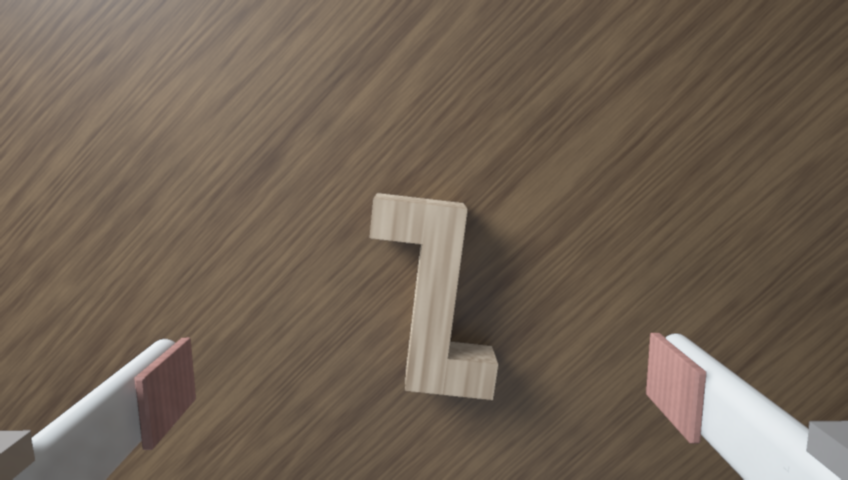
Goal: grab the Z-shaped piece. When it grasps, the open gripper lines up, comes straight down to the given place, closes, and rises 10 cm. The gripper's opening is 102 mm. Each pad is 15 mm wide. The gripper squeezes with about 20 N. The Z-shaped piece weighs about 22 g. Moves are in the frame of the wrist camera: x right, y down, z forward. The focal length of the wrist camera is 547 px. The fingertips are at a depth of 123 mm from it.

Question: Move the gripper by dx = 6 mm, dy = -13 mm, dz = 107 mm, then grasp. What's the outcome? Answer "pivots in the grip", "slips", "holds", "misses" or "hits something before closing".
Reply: holds

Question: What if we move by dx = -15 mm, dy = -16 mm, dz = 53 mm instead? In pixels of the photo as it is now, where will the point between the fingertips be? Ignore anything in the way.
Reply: (374, 277)

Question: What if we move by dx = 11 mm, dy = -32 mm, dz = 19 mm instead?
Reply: (464, 224)

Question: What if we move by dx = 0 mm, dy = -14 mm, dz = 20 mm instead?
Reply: (422, 293)

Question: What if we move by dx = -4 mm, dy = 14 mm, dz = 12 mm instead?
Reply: (406, 410)
